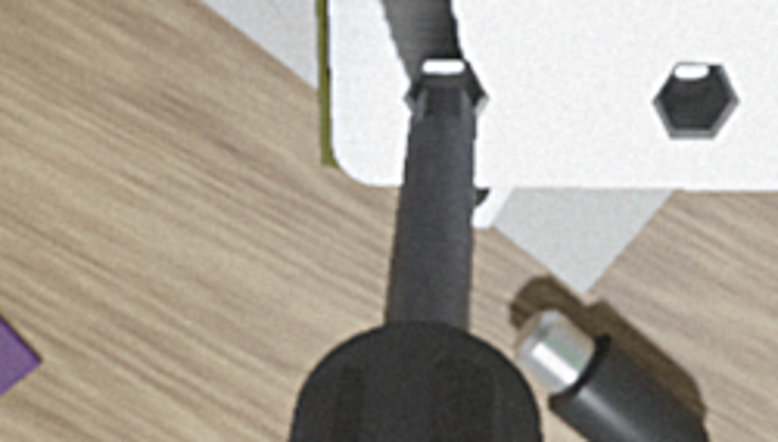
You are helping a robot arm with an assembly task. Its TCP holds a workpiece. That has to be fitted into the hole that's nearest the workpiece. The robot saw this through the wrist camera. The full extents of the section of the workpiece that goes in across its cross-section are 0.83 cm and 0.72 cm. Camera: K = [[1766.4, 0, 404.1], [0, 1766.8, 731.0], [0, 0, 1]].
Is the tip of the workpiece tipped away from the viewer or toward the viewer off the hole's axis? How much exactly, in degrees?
0°
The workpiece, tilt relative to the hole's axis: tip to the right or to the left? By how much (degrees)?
0°
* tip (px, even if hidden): [443, 116]
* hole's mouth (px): [446, 98]
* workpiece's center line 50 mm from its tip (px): [426, 320]
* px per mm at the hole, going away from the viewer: 8.5
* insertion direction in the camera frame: [0.05, -0.65, 0.76]
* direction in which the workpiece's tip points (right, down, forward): [0.05, -0.64, 0.76]
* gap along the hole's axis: 0.005 m
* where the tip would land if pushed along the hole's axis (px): [444, 99]
